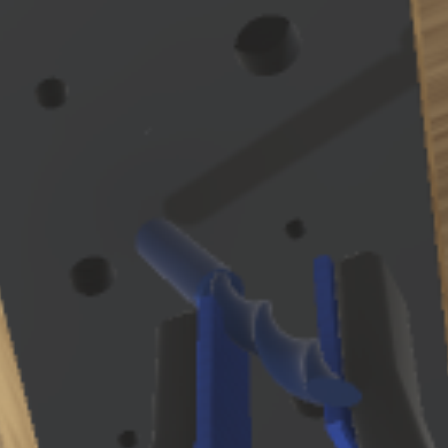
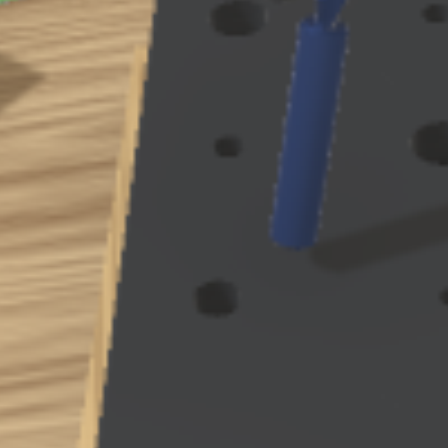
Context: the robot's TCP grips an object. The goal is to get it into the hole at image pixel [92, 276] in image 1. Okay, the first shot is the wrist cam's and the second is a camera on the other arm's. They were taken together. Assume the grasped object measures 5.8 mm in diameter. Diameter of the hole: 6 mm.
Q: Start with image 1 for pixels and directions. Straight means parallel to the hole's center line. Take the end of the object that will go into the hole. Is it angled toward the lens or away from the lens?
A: Away from the lens

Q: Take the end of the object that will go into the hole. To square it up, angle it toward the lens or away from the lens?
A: Toward the lens

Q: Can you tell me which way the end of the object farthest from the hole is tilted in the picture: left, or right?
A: Right

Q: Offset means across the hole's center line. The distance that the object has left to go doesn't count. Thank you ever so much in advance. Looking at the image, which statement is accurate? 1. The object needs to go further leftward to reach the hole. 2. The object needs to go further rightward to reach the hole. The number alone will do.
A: 1

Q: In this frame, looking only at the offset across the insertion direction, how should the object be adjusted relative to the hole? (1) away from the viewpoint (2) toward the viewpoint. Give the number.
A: 1

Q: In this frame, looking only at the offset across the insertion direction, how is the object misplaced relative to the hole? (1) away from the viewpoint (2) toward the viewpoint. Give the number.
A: 2
